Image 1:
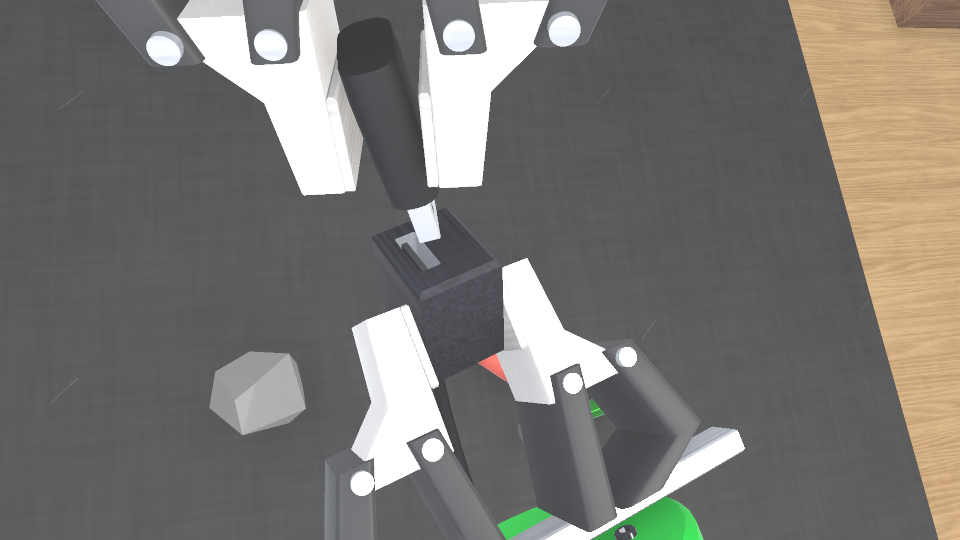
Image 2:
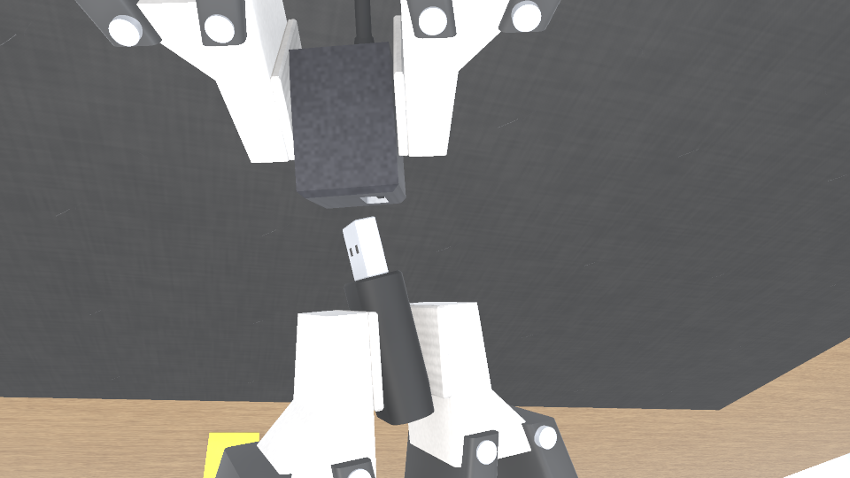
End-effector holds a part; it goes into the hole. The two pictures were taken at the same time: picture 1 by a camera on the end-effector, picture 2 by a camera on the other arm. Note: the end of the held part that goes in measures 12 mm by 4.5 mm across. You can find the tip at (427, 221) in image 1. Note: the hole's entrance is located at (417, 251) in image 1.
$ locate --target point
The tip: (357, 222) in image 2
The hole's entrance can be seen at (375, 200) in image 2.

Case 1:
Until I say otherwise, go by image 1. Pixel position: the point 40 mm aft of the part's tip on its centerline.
(367, 52)
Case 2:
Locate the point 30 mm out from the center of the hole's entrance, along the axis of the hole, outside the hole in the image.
(398, 126)
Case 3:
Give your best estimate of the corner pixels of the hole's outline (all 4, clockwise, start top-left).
(394, 239), (414, 231), (441, 263), (420, 272)
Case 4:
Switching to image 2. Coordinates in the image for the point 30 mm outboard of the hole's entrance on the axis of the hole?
(384, 343)
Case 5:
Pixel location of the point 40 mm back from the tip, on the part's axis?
(403, 406)
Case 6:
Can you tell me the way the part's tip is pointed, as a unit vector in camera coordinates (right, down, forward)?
[-0.24, -0.97, 0.05]
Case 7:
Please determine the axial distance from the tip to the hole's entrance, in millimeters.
4 mm
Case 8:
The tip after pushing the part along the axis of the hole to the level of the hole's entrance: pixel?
(356, 202)
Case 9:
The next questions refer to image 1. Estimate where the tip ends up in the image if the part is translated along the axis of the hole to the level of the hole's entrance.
(429, 237)
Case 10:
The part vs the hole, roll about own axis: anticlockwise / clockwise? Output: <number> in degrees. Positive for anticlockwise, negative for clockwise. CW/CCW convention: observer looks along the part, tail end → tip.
-22
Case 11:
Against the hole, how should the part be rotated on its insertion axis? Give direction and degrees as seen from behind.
Anticlockwise 22°
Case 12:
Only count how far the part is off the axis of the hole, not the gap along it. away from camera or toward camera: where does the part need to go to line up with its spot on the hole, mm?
toward camera, 4 mm
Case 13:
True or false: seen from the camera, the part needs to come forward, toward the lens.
True
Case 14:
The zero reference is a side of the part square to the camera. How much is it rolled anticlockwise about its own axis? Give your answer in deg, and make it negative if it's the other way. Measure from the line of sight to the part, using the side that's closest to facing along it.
-8
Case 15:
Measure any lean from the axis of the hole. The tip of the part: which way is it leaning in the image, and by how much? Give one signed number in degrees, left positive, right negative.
-9°
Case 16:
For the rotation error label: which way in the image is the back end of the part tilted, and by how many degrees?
Left, 9°
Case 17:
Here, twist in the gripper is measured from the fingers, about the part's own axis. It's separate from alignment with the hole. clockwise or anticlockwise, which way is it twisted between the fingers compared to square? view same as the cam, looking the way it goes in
anticlockwise
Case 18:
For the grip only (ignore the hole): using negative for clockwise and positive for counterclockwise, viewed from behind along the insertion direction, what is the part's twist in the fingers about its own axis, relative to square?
6°
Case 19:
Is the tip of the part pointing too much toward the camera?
No
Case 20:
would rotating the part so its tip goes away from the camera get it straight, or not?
no
